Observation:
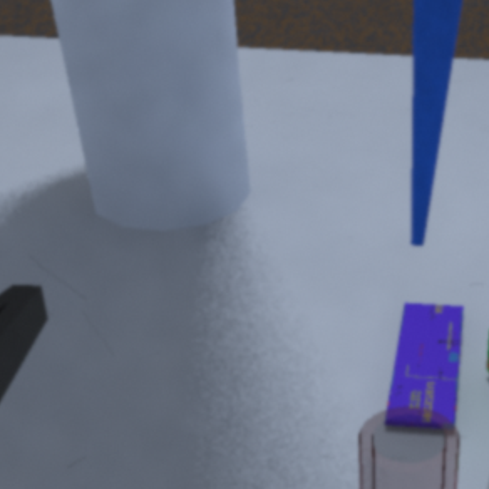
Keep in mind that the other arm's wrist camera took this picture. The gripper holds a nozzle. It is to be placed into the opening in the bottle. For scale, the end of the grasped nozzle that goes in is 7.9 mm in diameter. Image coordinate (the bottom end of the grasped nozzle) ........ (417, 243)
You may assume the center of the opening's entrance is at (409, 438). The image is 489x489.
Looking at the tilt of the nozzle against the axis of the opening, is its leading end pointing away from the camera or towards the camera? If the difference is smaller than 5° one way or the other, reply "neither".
Towards
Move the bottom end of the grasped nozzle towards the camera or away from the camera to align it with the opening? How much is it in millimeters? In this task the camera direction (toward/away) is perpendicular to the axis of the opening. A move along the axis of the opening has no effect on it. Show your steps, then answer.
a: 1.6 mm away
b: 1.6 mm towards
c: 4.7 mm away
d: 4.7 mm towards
Leading end at (417, 243), opening at (409, 438)
Gap along the axis ≈ 28.8 mm
Pushed straight in, it lands at (413, 430)
Its miss has a component of 7.7 px away from the camera
Scale that way ≈ 4.74 px/mm
Offset = 7.7 / 4.74 = 1.6 mm
=> b
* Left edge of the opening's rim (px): (372, 437)
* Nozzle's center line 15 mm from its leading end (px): (428, 115)
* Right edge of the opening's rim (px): (446, 438)
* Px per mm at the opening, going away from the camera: 4.8
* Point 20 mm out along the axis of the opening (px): (411, 313)
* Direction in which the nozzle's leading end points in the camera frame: [-0.09, 0.88, 0.47]
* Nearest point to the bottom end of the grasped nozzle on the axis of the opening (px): (412, 250)
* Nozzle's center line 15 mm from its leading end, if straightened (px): (419, 121)
